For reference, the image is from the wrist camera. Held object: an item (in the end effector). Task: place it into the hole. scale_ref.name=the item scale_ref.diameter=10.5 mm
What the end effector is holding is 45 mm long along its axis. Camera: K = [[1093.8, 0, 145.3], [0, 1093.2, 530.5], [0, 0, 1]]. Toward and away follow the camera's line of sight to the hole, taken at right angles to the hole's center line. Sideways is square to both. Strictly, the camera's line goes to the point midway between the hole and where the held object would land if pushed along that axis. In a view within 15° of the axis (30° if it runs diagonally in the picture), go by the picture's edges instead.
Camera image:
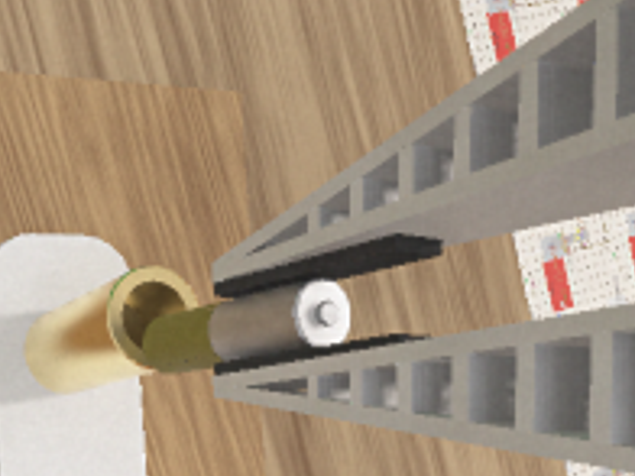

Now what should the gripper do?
Swing the item's rear end 3° up in the image and 5° towards the camera, pivoting on its tip. Shift the item 5.3 mm up in the image. Then push it straight in.
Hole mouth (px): (155, 317)
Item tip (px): (167, 345)
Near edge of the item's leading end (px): (144, 353)
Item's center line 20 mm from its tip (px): (230, 332)
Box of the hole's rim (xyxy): [122, 281, 188, 353]
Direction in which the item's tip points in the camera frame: [-0.50, -0.04, 0.86]
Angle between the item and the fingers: 0°
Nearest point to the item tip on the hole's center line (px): (157, 316)
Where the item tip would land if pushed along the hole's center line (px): (165, 345)
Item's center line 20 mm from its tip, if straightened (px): (218, 329)
